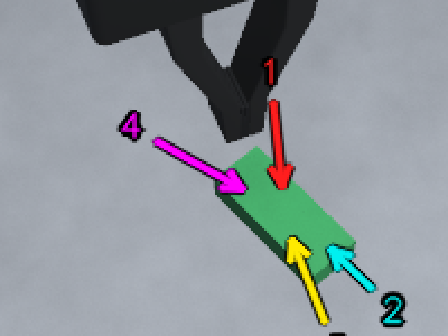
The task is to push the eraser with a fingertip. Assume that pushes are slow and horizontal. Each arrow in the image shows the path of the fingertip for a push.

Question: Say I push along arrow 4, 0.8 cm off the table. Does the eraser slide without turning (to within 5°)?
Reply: Yes.
